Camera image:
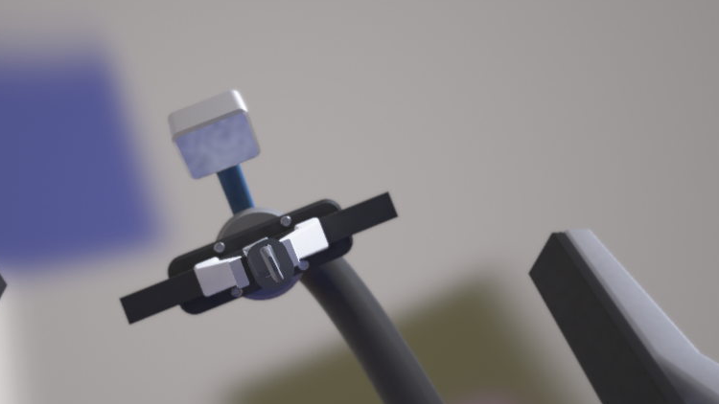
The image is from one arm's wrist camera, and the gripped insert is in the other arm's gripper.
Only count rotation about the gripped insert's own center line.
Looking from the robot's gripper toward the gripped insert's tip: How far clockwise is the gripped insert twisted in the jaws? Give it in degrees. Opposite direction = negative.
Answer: 4

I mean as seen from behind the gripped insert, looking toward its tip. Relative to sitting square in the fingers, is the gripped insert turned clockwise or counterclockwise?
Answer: Clockwise
